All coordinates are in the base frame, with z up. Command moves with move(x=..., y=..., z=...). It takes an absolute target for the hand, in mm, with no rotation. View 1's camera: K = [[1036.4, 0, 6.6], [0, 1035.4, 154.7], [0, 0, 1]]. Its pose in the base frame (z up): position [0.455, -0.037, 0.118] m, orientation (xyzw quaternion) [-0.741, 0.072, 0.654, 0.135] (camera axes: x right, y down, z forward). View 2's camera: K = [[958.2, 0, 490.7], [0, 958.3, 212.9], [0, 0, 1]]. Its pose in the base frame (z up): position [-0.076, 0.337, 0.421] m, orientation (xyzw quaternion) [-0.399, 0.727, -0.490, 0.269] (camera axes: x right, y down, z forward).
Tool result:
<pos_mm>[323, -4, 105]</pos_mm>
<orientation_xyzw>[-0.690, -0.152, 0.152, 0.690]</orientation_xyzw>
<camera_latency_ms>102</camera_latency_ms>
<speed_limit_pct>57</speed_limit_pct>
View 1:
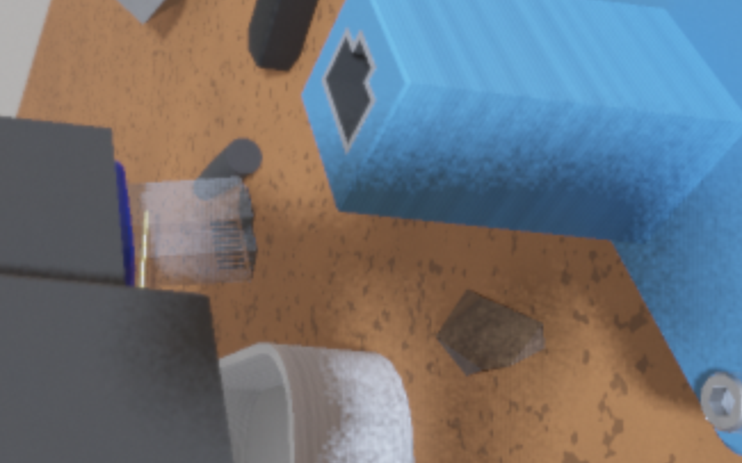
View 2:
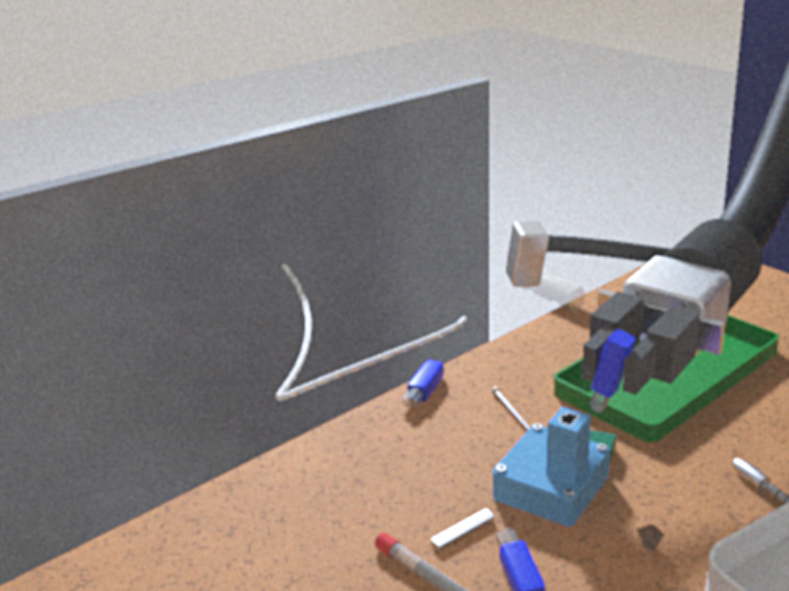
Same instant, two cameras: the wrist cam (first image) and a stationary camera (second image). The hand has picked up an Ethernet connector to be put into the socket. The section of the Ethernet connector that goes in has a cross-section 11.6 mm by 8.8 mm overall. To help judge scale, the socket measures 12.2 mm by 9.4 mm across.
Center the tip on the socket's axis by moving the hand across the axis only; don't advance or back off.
move(x=333, y=12, z=105)
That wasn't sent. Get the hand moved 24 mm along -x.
move(x=299, y=-4, z=105)
